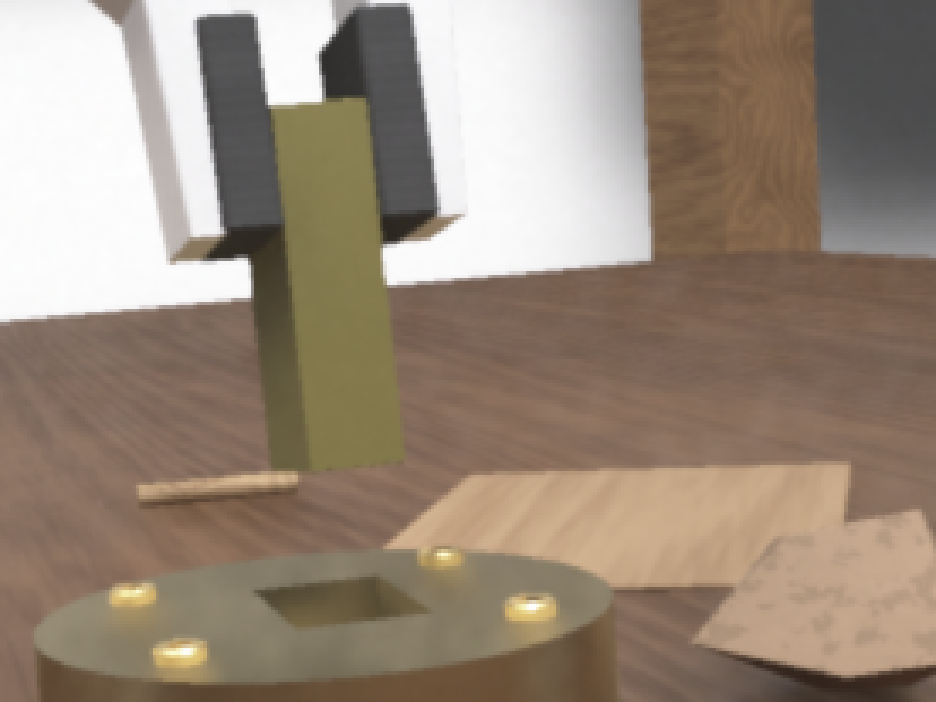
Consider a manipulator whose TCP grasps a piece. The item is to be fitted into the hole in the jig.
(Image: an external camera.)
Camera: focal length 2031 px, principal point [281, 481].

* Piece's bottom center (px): [336, 467]
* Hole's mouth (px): [339, 601]
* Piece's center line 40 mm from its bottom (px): [299, 131]
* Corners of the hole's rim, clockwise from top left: [252, 590], [377, 575], [433, 612], [296, 629]
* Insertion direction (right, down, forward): [0.08, 0.99, 0.15]
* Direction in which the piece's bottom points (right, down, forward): [0.11, 0.99, 0.04]
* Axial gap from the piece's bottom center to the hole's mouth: 15 mm
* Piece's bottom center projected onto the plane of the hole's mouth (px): [345, 591]
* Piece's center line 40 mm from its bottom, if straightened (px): [310, 127]
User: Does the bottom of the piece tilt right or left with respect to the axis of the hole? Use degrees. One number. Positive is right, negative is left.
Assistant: +2
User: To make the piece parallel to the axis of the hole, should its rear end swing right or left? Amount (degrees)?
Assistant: Right, 2°
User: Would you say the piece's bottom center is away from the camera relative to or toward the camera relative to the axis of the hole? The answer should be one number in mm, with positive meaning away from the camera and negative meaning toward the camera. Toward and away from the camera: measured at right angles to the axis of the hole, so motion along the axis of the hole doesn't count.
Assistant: +5
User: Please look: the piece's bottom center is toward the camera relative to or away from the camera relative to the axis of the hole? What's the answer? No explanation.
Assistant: Away
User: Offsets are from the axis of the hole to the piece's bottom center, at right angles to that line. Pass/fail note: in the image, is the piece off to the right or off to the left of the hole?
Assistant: Off to the right
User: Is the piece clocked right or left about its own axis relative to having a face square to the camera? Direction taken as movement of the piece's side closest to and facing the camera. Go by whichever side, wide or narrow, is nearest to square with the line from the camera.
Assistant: Right
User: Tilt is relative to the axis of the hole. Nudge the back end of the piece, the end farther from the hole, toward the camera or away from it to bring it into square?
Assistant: Toward the camera
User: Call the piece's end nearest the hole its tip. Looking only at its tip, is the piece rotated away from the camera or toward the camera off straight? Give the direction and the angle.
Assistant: Toward the camera, 7°
